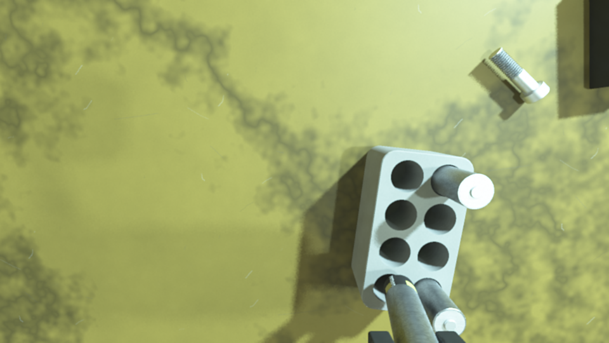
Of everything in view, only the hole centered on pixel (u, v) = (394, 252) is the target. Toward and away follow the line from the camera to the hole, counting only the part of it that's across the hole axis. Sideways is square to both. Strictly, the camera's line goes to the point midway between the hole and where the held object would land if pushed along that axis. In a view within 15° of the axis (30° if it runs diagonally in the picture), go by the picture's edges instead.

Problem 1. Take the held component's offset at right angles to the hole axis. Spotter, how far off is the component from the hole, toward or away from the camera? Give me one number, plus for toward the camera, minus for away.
-16.1 mm
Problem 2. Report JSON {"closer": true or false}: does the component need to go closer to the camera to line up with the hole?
{"closer": true}
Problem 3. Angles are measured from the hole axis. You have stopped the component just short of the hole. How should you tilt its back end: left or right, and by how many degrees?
Right, 6°
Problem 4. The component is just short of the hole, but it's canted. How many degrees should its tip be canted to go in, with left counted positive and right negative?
+6°
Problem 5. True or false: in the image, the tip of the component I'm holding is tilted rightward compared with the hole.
True
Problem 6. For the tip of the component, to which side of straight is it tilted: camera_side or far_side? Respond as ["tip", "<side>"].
["tip", "far_side"]
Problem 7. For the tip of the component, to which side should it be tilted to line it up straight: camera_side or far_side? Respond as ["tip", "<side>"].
["tip", "camera_side"]
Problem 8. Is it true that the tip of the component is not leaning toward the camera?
Yes
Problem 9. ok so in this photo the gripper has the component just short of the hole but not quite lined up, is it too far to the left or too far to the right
too far to the left
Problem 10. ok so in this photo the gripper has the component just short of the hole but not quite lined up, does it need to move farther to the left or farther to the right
farther to the right
